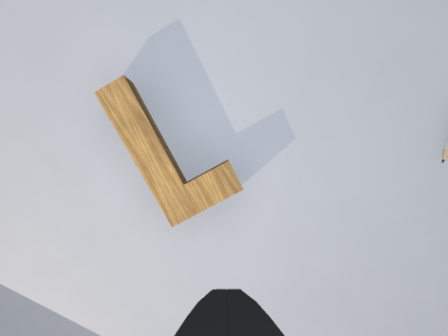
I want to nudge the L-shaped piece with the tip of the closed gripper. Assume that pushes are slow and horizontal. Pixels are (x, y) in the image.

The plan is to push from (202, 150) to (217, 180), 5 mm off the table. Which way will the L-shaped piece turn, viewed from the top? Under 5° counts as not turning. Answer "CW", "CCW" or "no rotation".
CW
